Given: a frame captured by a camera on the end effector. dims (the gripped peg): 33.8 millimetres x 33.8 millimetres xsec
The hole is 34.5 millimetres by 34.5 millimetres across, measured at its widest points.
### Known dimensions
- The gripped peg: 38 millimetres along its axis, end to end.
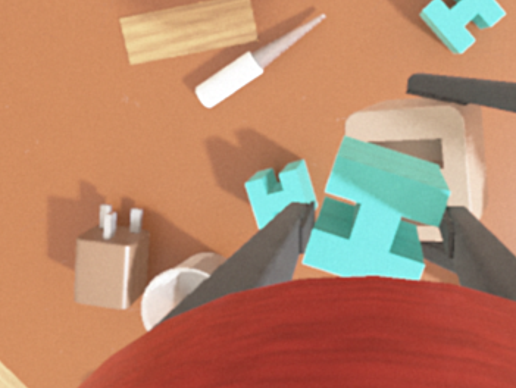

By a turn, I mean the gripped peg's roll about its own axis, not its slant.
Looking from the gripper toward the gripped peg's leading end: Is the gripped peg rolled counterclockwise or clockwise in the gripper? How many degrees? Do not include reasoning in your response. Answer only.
17° clockwise
